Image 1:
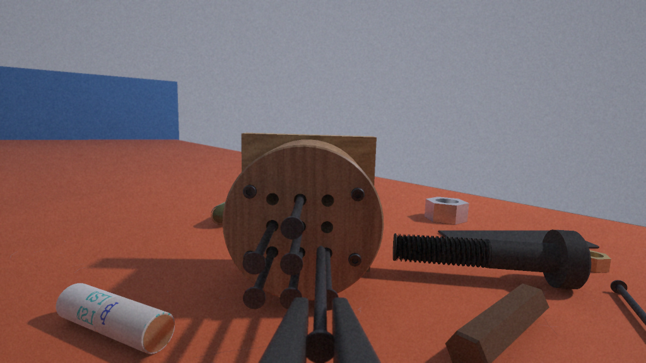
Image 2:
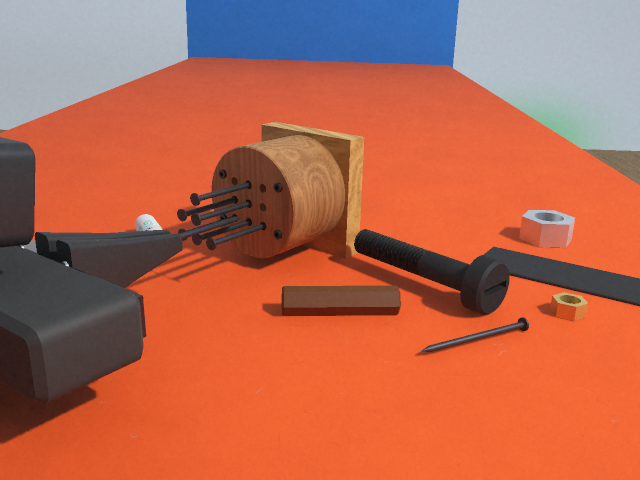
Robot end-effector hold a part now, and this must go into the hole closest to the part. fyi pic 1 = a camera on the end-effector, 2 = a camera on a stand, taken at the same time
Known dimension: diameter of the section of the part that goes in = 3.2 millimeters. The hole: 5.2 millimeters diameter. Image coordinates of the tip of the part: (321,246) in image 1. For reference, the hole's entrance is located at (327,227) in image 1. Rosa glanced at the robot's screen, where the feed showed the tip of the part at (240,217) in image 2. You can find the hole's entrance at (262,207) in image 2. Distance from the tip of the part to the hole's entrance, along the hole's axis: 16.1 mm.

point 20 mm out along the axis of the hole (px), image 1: (327,242)
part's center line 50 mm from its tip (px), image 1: (320,314)
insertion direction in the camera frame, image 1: [-0.02, -0.16, 0.99]
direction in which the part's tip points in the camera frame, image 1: [-0.02, -0.16, 0.99]
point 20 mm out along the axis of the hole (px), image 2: (238,215)
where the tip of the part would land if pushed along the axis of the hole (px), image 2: (259,211)
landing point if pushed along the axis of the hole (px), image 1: (321,233)
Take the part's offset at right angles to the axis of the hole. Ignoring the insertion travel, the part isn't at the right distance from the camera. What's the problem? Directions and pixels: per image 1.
It's too far from the camera.
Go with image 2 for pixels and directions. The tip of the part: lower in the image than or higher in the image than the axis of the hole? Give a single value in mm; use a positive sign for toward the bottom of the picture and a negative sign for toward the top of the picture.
2
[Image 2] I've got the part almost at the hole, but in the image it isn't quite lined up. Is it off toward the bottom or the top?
bottom
